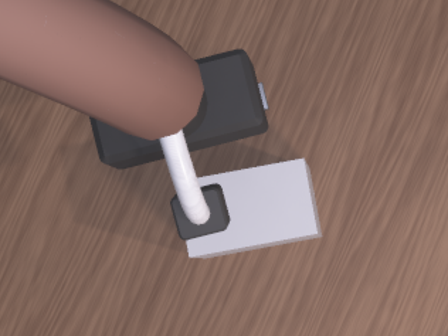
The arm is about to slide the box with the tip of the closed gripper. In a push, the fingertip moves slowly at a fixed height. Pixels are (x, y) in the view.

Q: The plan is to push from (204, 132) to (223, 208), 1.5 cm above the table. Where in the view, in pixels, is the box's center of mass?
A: (252, 210)

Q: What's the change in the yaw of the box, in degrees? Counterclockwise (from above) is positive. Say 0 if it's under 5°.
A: 16
